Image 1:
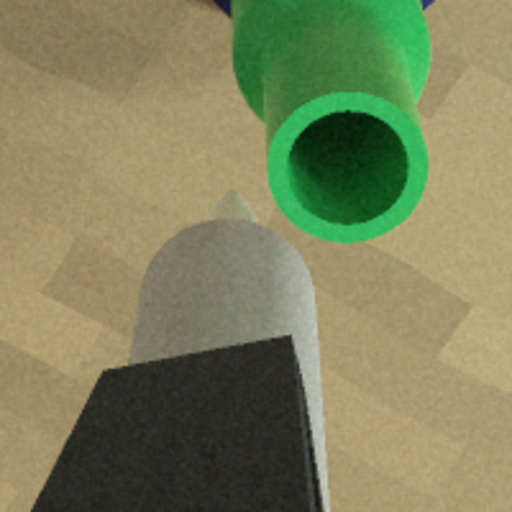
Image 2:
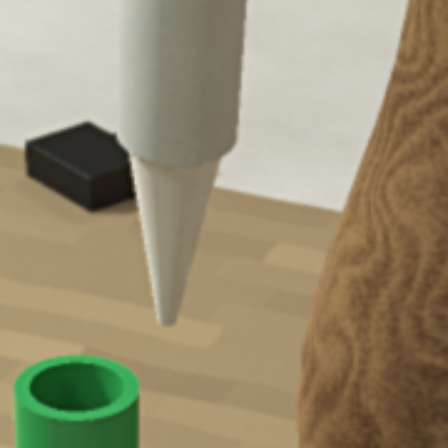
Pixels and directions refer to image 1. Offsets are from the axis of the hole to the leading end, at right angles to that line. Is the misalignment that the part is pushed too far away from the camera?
No
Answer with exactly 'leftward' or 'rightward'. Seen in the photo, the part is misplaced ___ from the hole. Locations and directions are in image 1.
leftward
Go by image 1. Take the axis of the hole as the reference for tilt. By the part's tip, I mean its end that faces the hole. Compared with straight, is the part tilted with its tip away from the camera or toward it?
It's tilted with its tip away from the camera.
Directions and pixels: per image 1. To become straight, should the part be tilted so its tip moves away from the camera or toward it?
It should be tilted so its tip moves toward the camera.
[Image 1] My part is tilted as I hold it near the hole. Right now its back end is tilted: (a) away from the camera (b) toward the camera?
b
